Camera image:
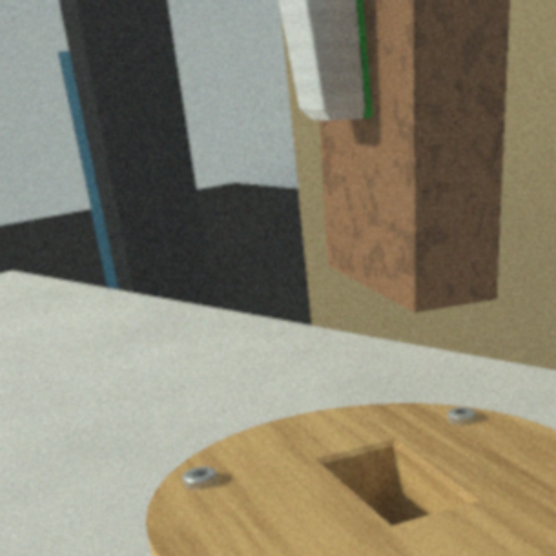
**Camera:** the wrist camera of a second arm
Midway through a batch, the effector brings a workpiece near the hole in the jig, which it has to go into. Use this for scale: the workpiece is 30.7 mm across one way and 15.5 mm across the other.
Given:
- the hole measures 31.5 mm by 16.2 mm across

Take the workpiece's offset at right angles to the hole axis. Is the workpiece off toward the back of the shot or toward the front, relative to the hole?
Toward the front
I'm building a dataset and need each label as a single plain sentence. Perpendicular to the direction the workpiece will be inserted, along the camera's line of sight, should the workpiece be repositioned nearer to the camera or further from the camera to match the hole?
It should be repositioned further from the camera.
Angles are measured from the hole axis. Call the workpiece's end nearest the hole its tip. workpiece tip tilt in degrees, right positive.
-2
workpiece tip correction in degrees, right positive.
2
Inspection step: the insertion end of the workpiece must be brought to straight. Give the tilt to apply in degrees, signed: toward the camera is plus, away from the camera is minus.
2°
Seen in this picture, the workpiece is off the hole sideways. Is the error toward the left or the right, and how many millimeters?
Toward the right, 4.6 mm
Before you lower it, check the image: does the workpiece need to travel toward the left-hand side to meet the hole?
Yes
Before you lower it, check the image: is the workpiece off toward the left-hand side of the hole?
No
